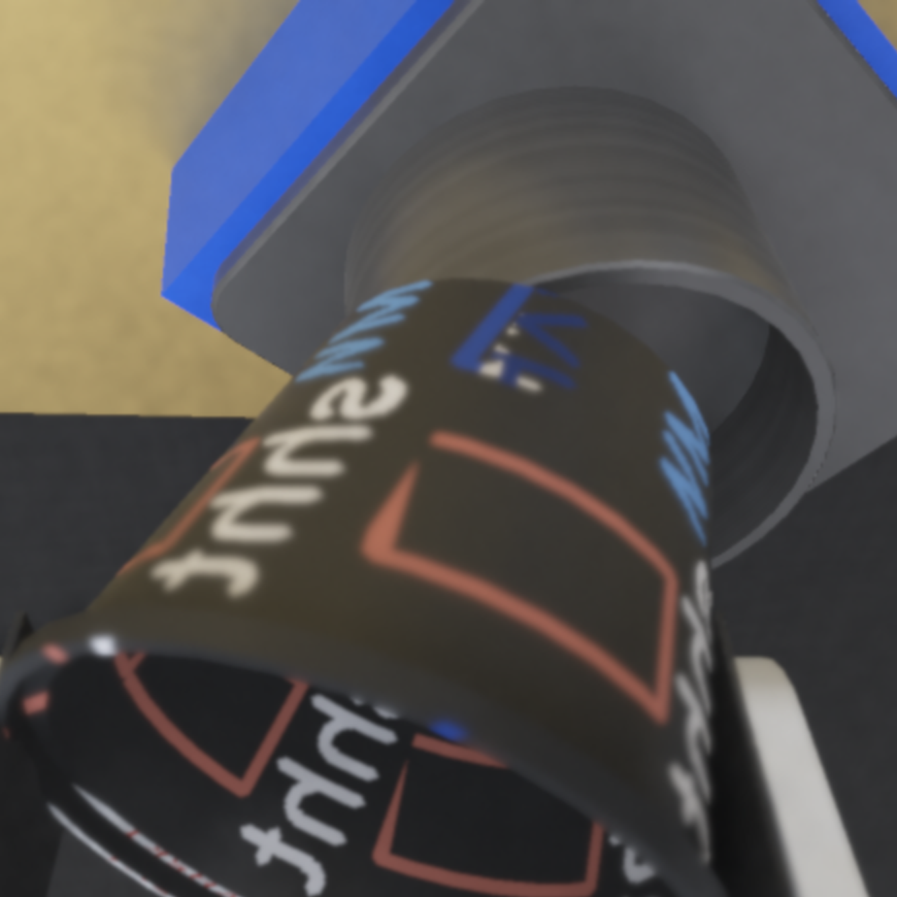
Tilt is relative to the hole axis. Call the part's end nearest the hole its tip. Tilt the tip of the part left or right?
Left

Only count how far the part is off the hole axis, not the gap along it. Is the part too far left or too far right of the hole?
left

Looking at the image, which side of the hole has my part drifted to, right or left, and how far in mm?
Left, 7.3 mm

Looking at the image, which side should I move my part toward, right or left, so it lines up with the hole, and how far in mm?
Right, 7.3 mm

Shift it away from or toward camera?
Away

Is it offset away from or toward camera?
Toward
